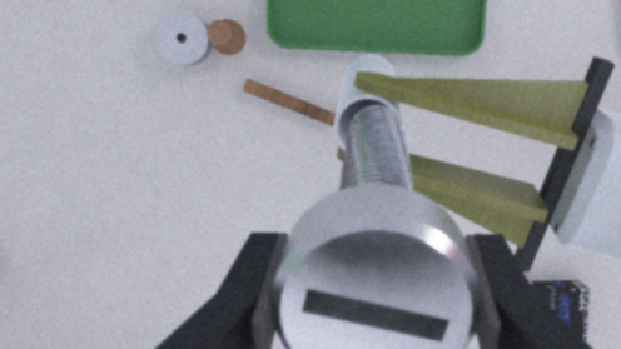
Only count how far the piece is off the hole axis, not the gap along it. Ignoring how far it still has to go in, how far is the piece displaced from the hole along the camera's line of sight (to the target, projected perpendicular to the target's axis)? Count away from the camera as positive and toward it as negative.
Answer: -1.5 mm
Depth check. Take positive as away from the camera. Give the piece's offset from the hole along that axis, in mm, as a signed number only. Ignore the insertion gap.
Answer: -1.5
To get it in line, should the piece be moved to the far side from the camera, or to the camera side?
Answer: To the far side from the camera, 1.5 mm.
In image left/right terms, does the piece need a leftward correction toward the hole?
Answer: Yes
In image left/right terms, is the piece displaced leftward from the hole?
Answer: No
